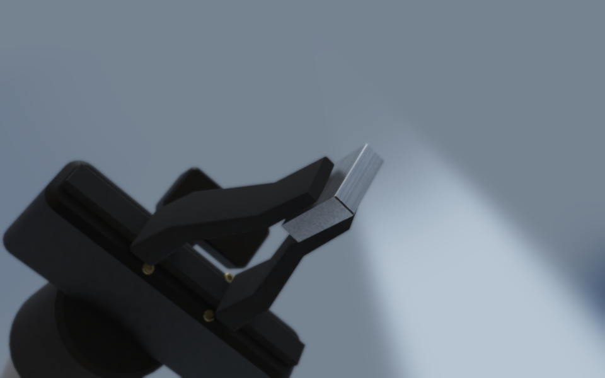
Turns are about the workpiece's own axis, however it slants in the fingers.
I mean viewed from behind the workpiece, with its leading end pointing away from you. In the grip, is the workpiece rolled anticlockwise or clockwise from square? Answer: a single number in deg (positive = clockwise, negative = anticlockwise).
-4
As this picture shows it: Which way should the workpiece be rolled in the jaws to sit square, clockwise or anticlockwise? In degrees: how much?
4° anticlockwise
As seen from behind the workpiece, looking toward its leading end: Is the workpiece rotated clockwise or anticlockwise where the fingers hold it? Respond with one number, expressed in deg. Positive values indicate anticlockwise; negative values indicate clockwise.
+4
